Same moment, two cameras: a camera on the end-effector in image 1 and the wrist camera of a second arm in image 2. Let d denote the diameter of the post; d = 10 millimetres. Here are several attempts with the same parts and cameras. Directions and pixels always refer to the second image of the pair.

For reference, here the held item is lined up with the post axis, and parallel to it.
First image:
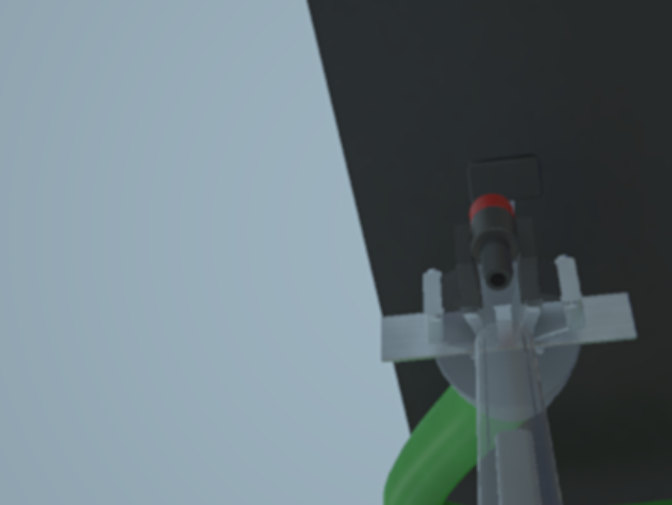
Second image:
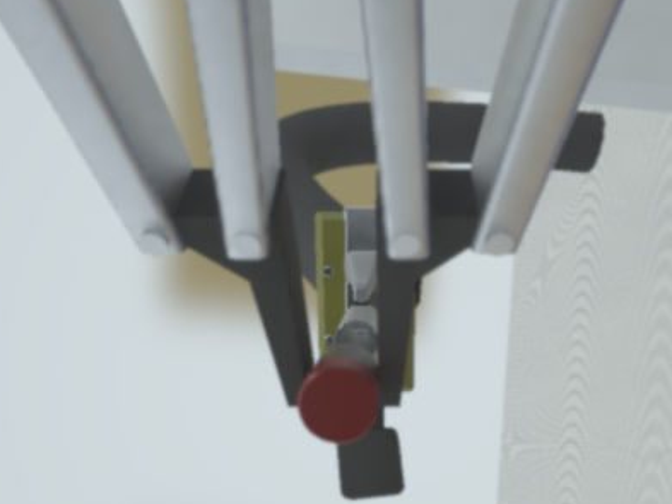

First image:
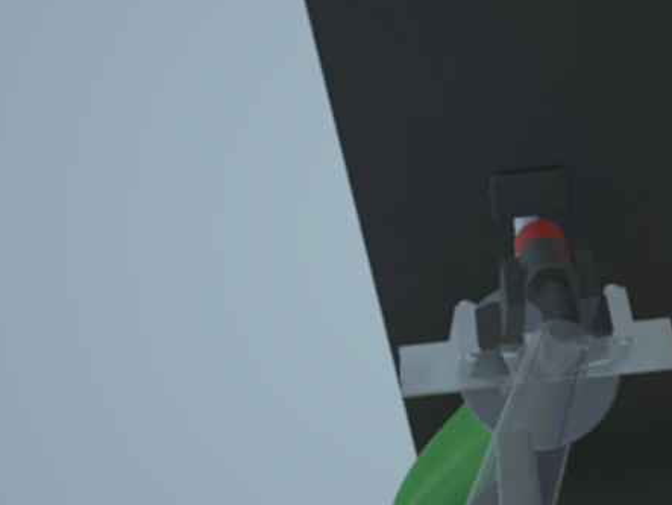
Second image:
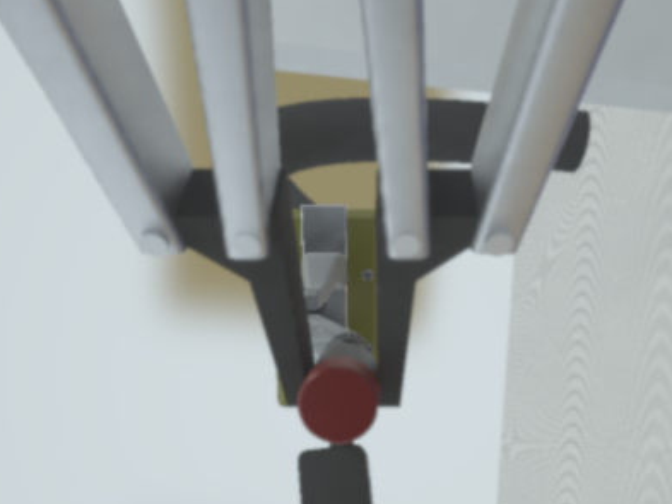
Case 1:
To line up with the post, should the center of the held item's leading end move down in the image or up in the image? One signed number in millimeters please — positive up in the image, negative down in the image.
0

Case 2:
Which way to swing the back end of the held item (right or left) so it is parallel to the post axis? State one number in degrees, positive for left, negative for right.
-22
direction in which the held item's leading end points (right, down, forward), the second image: [0.37, 0.22, -0.90]

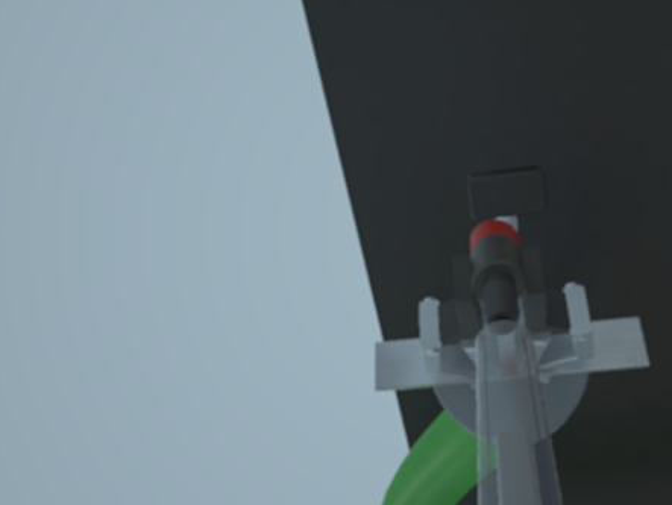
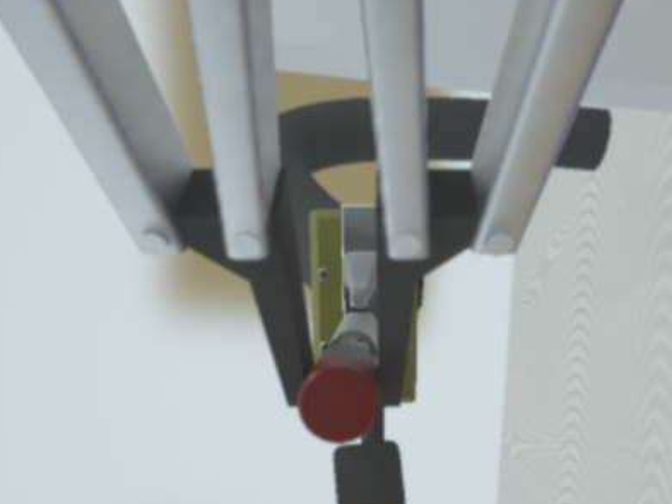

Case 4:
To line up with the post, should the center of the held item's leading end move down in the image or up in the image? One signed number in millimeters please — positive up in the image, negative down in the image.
0

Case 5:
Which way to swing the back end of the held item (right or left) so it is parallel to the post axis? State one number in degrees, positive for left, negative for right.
0
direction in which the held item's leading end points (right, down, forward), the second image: [0.00, 0.22, -0.97]
